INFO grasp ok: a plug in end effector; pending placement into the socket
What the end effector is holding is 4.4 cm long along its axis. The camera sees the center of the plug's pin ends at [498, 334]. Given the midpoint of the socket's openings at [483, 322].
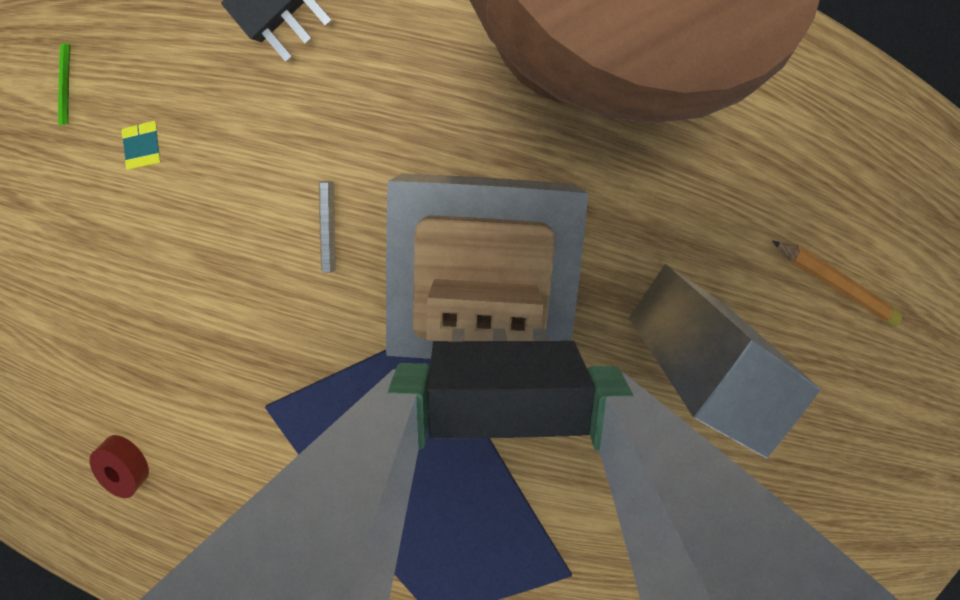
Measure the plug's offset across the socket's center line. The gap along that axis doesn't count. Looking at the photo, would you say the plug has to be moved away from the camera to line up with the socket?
Yes

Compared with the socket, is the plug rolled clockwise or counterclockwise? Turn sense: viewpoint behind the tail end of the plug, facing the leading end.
Counterclockwise

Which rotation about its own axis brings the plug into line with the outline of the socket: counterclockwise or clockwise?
Clockwise

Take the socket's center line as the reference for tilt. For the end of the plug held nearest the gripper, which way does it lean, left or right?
right

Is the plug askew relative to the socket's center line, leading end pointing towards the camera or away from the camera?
Towards
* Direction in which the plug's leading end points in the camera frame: [-0.02, -0.35, 0.94]
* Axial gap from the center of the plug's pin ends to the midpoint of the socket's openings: 25.7 mm
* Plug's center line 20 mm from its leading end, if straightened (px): [499, 363]
